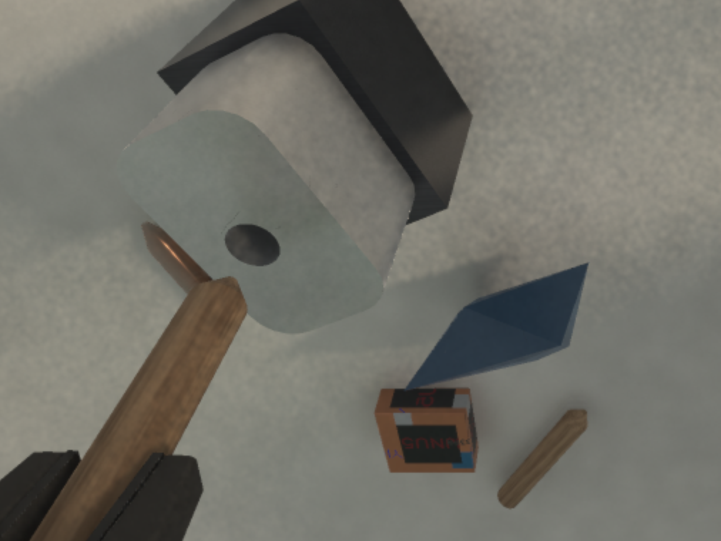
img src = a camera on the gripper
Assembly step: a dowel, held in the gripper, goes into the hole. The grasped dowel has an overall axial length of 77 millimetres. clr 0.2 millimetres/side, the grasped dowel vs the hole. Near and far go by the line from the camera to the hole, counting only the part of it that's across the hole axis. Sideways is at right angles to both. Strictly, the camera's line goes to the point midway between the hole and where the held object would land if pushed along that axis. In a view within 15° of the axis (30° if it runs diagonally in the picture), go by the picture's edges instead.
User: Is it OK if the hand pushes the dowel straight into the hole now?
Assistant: Yes. It's lined up and straight, so push it straight in.
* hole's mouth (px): (252, 245)
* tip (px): (231, 281)
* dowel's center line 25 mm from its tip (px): (180, 367)
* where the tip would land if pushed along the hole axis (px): (252, 245)
